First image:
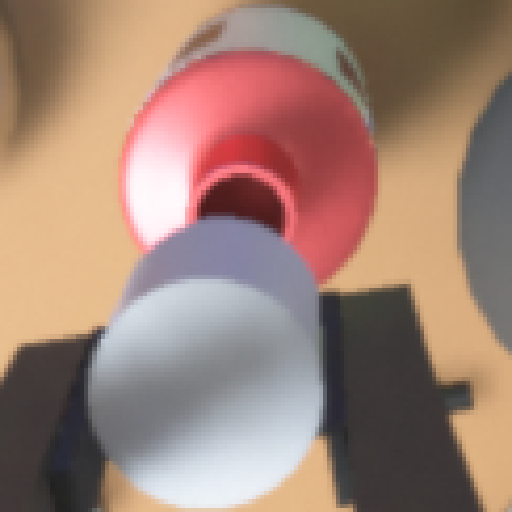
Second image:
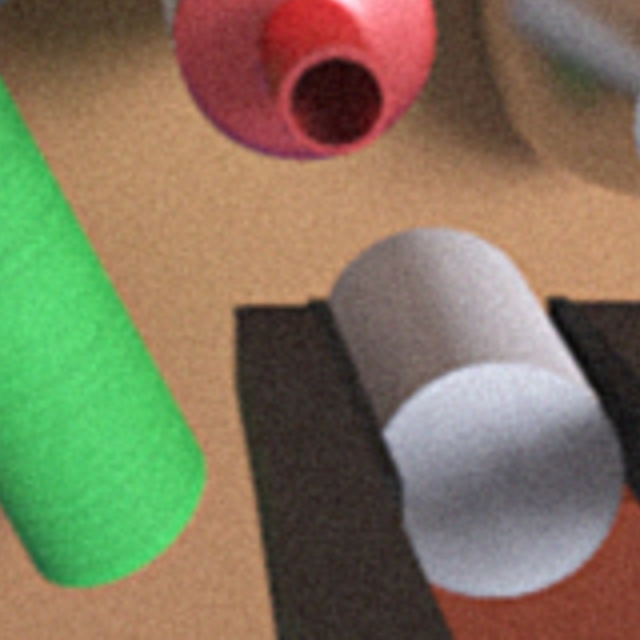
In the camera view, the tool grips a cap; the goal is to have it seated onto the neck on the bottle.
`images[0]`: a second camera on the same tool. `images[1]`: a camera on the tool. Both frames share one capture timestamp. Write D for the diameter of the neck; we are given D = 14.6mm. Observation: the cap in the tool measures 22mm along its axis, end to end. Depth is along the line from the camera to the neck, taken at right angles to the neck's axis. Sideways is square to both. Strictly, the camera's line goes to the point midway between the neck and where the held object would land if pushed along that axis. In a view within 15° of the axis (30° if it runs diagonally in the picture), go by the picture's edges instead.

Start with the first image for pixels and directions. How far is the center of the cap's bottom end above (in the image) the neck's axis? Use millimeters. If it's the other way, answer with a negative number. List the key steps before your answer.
Leading end at (221, 317), neck at (240, 219)
Gap along the axis ≈ 47.3 mm
Pushed straight on, it lands at (244, 204)
Its miss has a component of 14.7 px toward the top of the picture
Scale that way ≈ 7.68 px/mm
Offset = 14.7 / 7.68 = 1.9 mm
Answer: 1.9
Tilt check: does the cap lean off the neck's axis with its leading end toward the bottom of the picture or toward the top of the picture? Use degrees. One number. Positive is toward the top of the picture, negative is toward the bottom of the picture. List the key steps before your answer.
Leading end at (221, 317)
20 mm back along its center line: (207, 387)
If it were straight, that would be at (207, 388)
The difference has a component of 0.5 px toward the top of the picture
At about 11.32 px/mm, that's 0.5 / 11.32 = 0.0 mm
Its back end leans asin(0.0 / 20) = 0° that way
Answer: 0
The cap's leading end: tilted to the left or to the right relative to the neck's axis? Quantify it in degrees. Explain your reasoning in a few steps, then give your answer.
Leading end at (221, 317)
20 mm back along its center line: (207, 387)
If it were straight, that would be at (207, 388)
The difference has a component of 0.1 px to the left
At about 11.6 px/mm, that's 0.1 / 11.6 = 0.0 mm
Its back end leans asin(0.0 / 20) = 0° that way
Answer: 0°
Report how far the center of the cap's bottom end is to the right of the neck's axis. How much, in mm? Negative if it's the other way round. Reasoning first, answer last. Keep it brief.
Leading end at (221, 317), neck at (240, 219)
Gap along the axis ≈ 47.3 mm
Pushed straight on, it lands at (244, 204)
Its miss has a component of 3.8 px to the right
Scale that way ≈ 7.78 px/mm
Offset = 3.8 / 7.78 = 0.5 mm
Answer: 0.5
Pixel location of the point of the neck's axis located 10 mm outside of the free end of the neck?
(236, 239)
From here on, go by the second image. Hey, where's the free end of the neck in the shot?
(336, 102)
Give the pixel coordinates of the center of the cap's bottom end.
(426, 326)
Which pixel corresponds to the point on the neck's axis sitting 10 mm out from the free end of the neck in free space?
(352, 136)
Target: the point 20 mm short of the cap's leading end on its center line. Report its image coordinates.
(491, 467)
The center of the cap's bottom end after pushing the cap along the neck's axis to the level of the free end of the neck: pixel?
(330, 115)
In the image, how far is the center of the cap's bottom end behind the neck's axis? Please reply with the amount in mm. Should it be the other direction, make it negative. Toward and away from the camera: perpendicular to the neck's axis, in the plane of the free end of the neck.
1.3
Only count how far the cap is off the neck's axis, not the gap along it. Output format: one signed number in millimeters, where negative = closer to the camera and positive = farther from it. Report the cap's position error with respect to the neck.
1.3
